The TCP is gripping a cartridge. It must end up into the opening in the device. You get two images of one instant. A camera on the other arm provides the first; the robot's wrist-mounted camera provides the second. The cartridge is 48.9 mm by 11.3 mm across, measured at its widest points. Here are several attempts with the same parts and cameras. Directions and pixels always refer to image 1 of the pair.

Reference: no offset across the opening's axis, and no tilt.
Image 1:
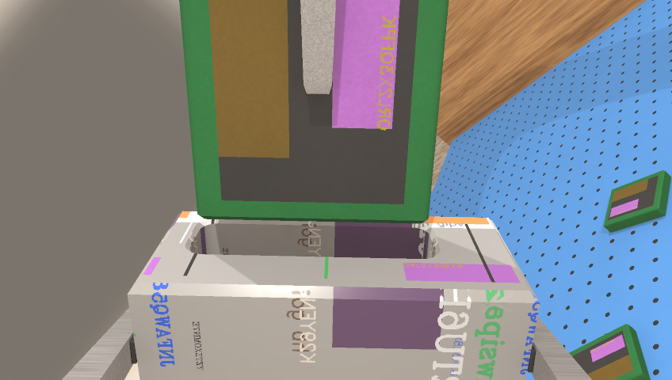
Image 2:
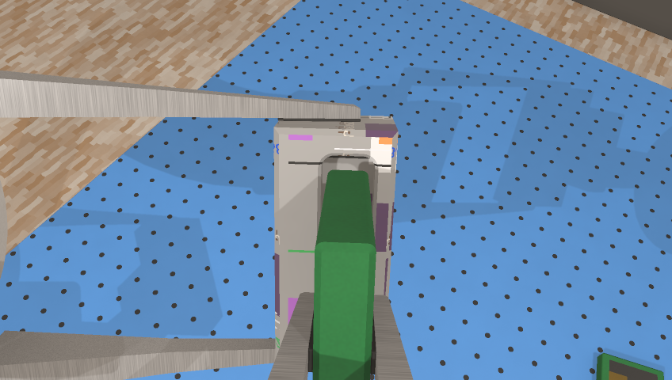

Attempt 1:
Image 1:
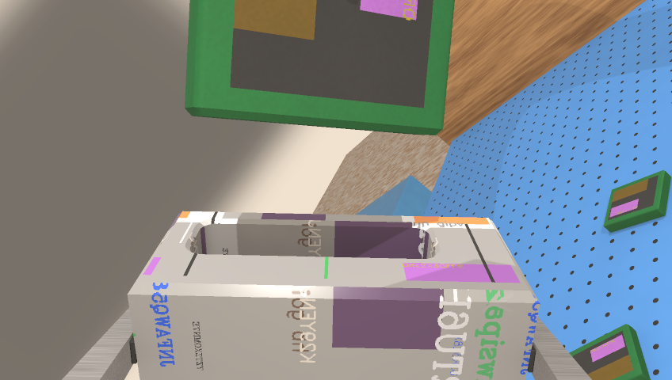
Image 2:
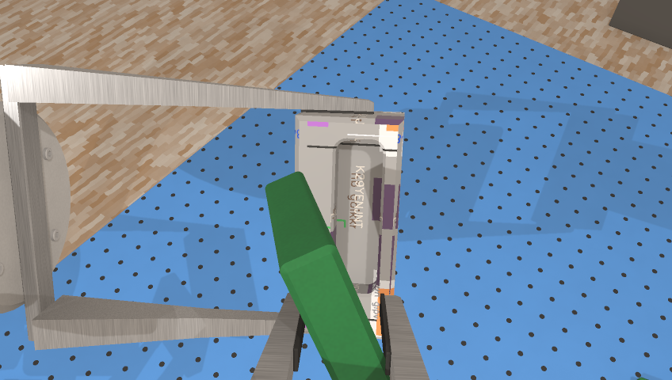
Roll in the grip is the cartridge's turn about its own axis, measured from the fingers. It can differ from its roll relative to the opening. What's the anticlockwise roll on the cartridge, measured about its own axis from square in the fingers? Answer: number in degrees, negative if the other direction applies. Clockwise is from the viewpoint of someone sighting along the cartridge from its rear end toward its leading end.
23.3

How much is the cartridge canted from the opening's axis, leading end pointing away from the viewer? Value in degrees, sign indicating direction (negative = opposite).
-17.2

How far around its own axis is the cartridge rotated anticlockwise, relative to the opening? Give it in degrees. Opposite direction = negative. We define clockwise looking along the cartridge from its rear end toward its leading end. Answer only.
23.6

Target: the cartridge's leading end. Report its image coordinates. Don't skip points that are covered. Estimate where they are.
[320, 126]

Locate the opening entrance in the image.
[313, 237]

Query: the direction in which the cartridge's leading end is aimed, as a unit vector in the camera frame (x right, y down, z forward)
[-0.07, 0.99, 0.09]

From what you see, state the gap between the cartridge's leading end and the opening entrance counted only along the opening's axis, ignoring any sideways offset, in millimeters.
28 mm

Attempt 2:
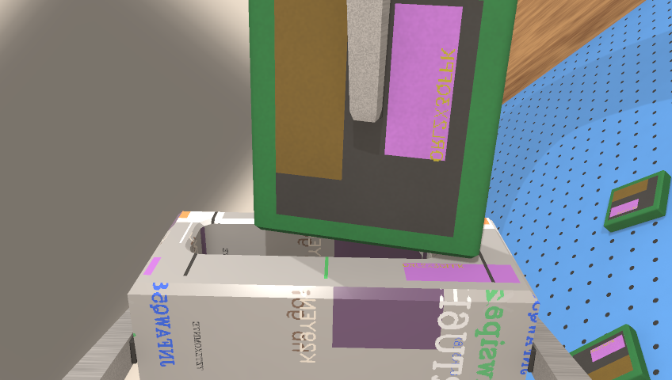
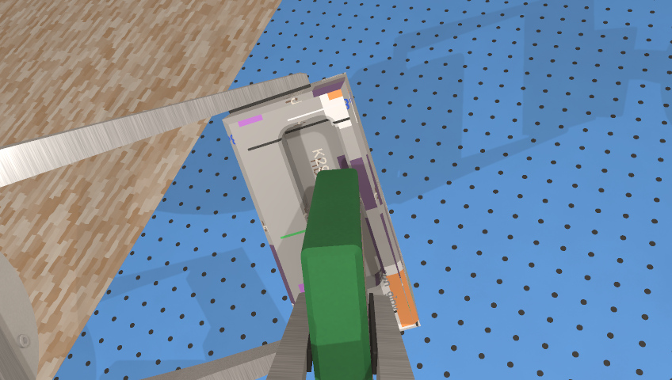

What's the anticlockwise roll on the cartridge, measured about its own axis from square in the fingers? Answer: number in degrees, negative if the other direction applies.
6.5

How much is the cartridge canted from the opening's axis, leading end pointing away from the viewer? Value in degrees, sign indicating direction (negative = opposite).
0.0

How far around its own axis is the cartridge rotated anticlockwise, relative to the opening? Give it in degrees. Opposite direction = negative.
-12.6

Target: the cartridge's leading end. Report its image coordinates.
[365, 234]

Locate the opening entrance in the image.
[313, 237]

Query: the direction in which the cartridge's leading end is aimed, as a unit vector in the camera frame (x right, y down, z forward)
[-0.03, 0.92, 0.38]

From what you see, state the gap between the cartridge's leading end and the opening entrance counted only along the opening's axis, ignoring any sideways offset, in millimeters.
1 mm

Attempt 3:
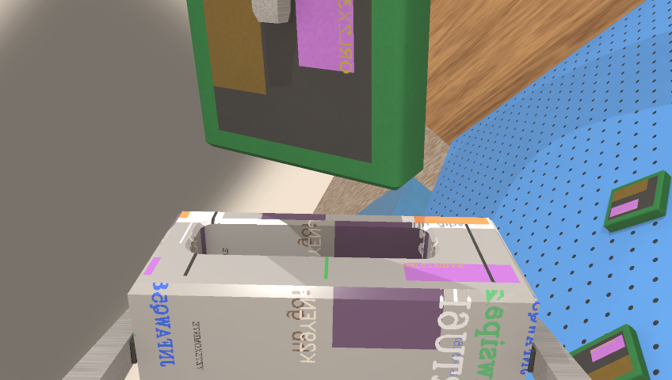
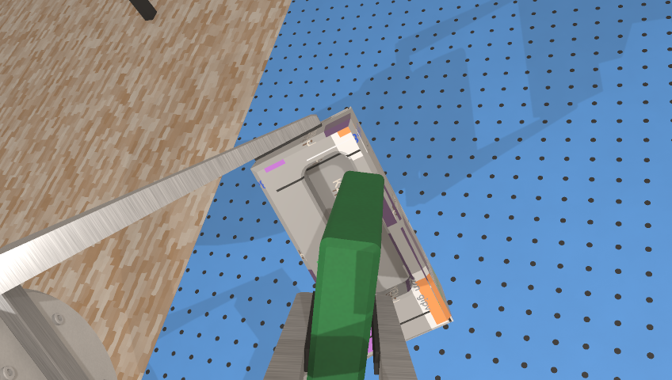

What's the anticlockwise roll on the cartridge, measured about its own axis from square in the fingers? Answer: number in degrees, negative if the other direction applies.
-4.2

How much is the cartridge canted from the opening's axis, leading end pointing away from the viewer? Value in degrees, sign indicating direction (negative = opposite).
2.8

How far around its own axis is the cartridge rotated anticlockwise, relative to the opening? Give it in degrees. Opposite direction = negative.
-32.8

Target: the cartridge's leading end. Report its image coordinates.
[306, 159]

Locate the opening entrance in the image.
[313, 237]

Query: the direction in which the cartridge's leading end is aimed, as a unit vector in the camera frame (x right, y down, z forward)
[0.03, 0.90, 0.43]

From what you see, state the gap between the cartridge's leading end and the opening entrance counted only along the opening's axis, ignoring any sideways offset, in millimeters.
19 mm

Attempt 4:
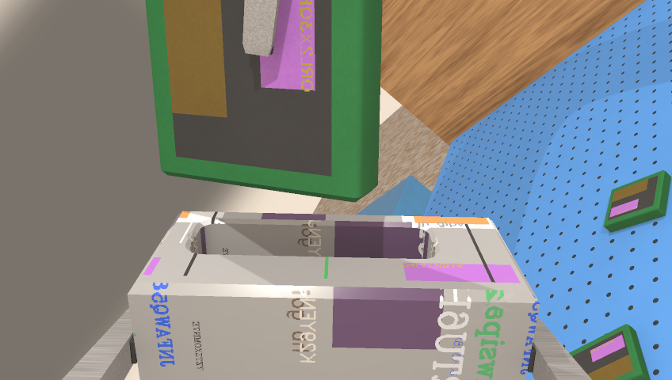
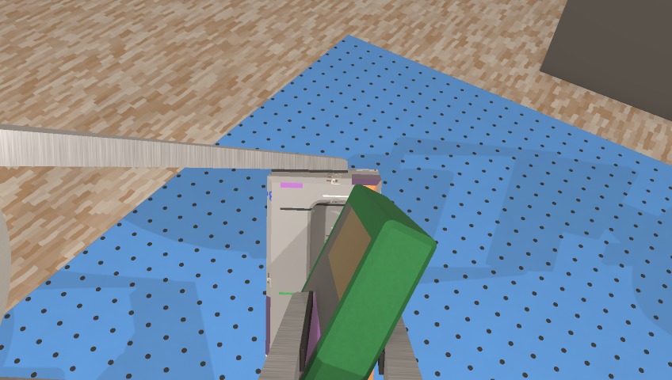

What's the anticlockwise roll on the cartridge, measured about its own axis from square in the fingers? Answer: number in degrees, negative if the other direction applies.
-24.7

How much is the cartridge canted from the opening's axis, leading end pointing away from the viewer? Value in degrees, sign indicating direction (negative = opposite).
-5.9

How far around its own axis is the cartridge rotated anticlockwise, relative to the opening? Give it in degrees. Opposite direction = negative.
-24.8

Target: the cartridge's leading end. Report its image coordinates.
[264, 182]

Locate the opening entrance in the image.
[313, 237]

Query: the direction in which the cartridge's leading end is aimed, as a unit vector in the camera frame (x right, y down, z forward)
[0.00, 0.96, 0.29]

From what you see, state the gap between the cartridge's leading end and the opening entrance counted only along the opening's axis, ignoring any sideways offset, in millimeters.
13 mm
